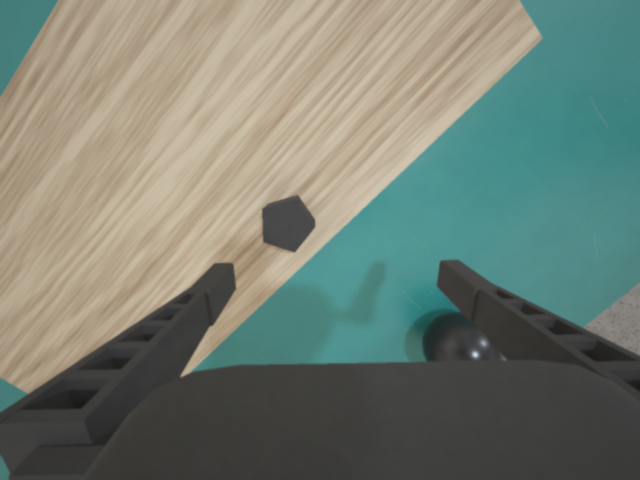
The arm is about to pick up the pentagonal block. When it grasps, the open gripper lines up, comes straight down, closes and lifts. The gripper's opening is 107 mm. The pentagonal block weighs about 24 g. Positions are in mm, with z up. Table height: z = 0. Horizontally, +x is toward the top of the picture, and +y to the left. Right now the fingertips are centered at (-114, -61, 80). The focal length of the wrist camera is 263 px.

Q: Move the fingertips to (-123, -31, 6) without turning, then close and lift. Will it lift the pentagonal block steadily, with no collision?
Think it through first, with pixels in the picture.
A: Open fingertips: (225, 248) and (358, 246)
Their height above the table: 6 mm
Way in: clear.
The fingers overlap it by 20 mm from their tips.
They only catch its edge, so the first finger pushes it aside.
Answer: No.

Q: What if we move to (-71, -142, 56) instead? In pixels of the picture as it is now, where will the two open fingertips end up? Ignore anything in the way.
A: (382, 189) and (567, 187)

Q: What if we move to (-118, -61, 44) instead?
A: (251, 260) and (413, 258)
